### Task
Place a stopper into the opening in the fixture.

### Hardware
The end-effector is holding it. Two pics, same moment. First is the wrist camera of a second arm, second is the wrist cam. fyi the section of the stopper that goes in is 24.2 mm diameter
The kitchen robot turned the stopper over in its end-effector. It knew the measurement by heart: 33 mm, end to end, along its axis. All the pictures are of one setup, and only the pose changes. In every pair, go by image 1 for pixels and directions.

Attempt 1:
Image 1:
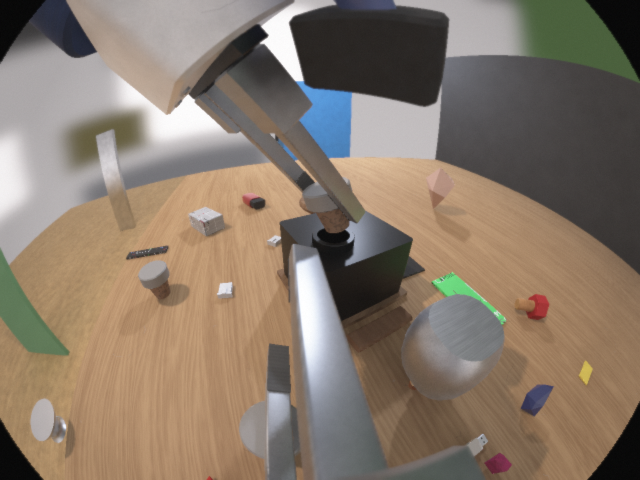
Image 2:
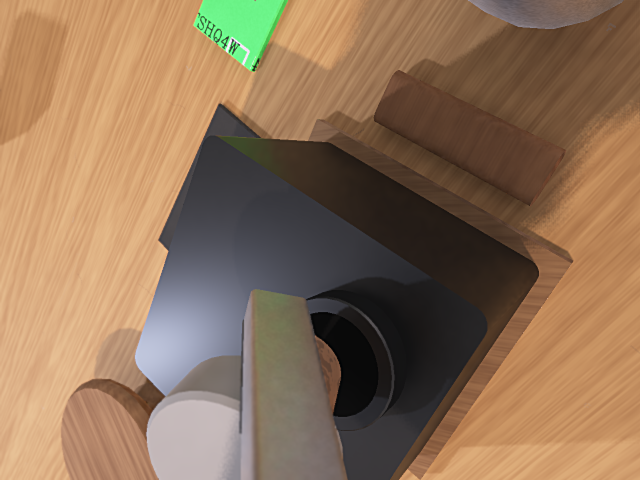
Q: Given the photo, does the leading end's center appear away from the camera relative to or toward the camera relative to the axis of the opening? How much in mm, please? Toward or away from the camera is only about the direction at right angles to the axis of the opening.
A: Away, 2.8 mm
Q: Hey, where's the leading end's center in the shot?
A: (337, 226)

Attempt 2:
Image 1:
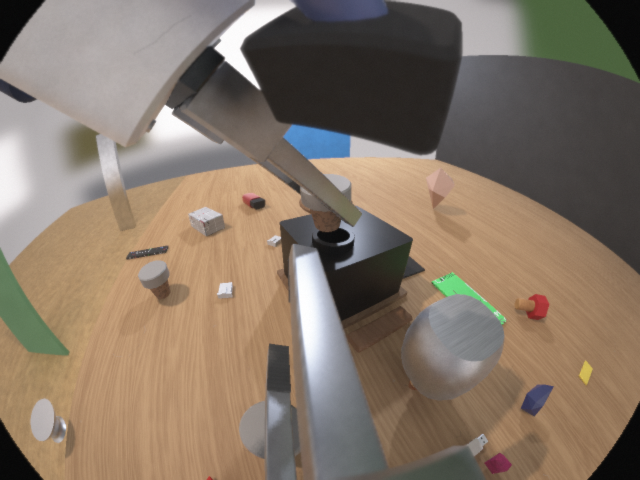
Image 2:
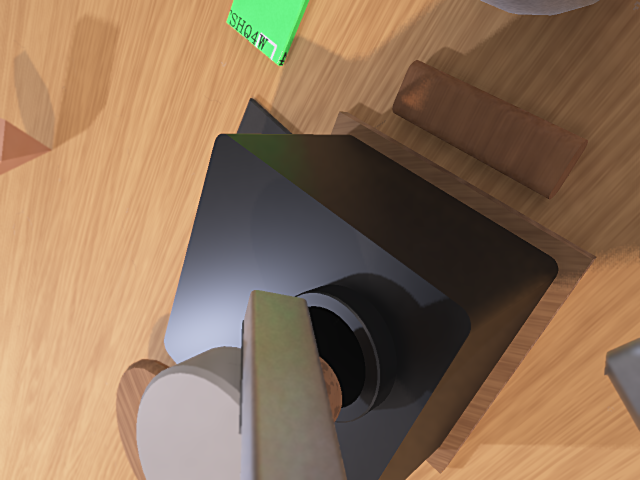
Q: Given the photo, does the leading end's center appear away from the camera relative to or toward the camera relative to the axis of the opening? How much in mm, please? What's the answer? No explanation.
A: Away, 0.5 mm
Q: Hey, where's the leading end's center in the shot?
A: (327, 224)

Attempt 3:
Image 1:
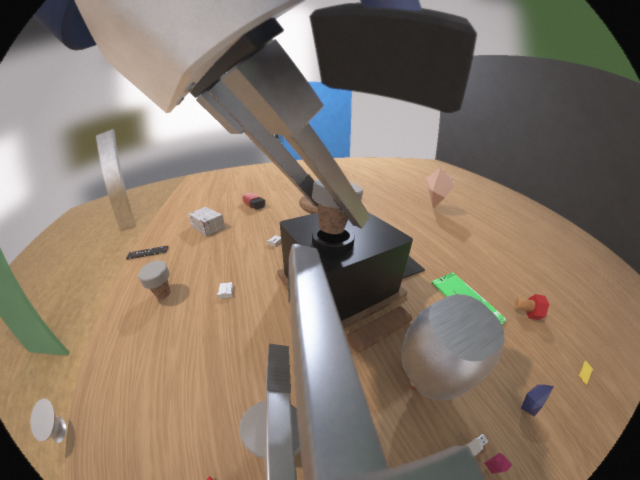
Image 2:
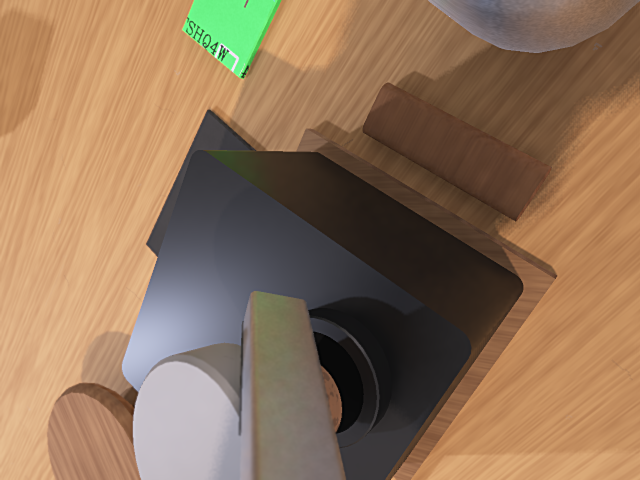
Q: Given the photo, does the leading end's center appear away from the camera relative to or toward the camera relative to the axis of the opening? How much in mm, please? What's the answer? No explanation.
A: Toward, 0.6 mm
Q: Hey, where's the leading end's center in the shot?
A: (331, 227)

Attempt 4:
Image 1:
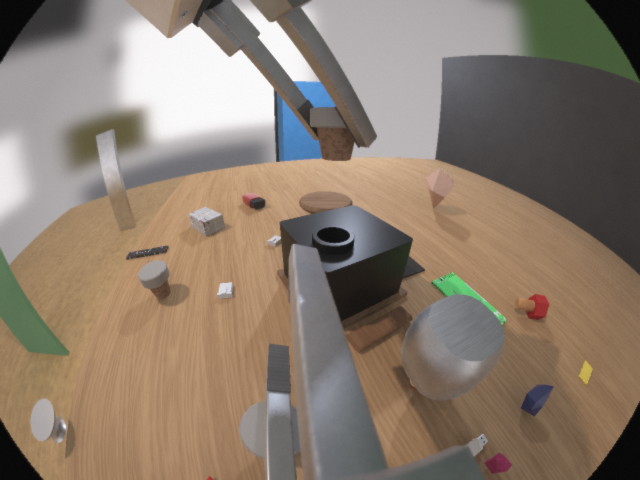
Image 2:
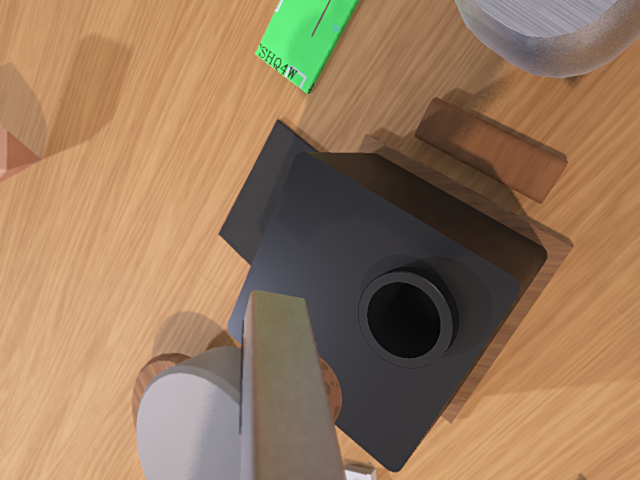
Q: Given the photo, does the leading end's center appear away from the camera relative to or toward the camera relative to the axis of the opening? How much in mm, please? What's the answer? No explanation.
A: 0.0 mm
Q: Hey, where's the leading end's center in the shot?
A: (336, 158)

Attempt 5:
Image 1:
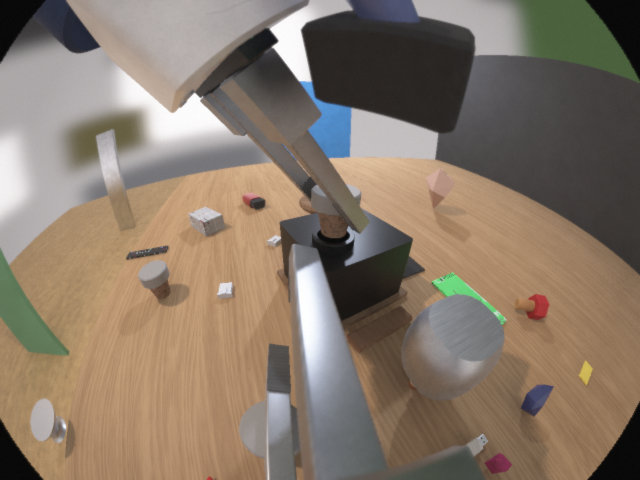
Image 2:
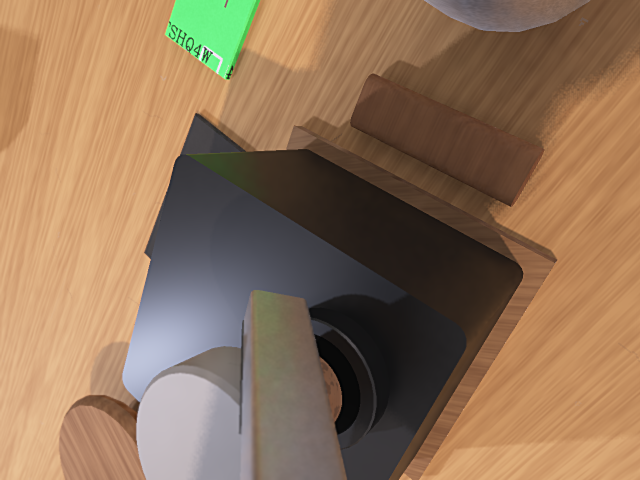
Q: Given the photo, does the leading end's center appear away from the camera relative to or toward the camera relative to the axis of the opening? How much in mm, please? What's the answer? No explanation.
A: Away, 0.1 mm
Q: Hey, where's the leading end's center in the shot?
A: (333, 231)

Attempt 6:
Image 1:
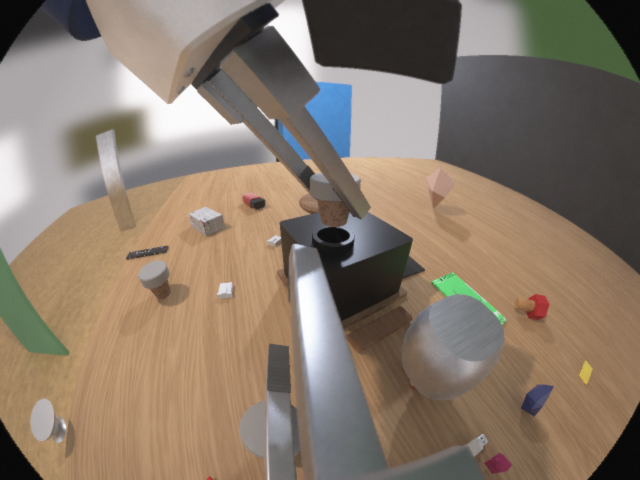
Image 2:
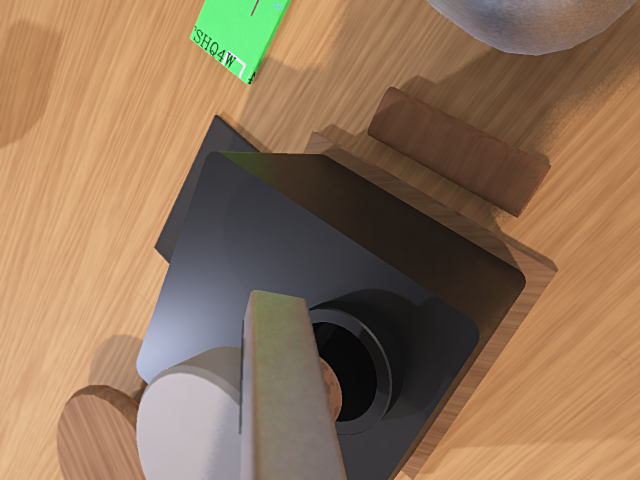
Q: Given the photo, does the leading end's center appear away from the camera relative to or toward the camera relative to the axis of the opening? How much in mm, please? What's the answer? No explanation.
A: Toward, 0.1 mm
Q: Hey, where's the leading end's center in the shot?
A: (334, 221)
